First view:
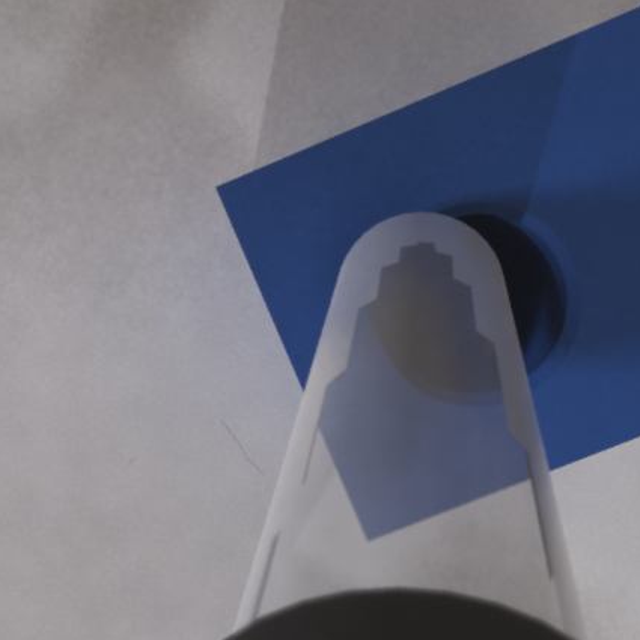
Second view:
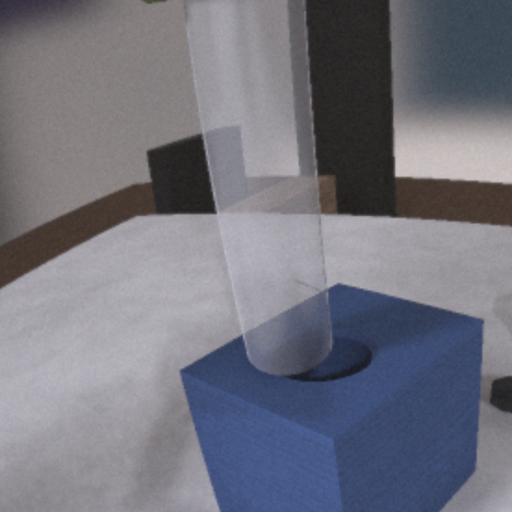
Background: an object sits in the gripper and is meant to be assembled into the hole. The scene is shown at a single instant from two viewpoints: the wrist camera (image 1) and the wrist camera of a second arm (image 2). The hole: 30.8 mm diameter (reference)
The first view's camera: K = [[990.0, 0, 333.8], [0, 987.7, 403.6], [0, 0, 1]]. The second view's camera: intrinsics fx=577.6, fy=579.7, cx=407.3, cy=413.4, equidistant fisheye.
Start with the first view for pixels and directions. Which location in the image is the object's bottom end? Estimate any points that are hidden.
[420, 293]
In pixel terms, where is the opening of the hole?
[478, 307]
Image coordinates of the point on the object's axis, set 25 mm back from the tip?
[418, 346]
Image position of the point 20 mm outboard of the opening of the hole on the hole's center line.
[498, 324]
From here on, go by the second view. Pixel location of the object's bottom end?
[290, 347]
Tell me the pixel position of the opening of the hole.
[324, 353]
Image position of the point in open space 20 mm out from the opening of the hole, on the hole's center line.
[318, 296]
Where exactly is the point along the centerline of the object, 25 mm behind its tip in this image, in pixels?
[279, 281]
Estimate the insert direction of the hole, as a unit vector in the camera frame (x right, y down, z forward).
[0.02, 0.82, 0.57]
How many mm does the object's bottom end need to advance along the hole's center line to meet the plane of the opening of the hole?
4.1 mm
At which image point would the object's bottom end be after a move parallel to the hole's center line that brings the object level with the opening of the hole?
[291, 359]
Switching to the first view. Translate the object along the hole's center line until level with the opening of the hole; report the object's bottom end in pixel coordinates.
[418, 290]
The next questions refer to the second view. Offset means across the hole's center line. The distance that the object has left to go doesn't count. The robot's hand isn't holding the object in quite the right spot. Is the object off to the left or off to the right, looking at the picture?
It's off to the left.
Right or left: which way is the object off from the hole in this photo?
It's off to the left.
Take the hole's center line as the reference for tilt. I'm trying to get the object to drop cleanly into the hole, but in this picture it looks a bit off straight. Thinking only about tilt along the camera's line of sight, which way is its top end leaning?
Toward the camera
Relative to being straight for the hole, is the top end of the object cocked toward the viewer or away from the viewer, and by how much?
Toward the viewer, 12°
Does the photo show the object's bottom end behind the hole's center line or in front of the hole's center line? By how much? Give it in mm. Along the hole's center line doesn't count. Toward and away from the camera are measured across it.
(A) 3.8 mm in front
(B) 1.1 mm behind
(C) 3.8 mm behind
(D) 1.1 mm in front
D
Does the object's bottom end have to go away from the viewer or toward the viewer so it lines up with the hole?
away
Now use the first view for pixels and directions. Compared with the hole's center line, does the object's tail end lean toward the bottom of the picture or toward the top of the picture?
down
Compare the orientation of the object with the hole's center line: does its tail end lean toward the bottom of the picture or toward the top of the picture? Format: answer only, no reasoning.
down
